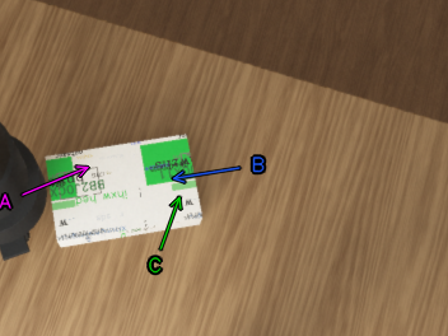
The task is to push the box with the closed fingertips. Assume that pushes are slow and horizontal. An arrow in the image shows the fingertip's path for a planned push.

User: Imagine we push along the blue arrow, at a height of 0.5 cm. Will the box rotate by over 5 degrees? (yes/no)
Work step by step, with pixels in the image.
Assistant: The push goes from (239, 167) to (173, 178).
In the image, it goes mostly left.
The center of mass is at (123, 190).
The push's line passes through the center of mass.
Pushing left, through the center of mass, slides it with almost no turn.
Answer: no
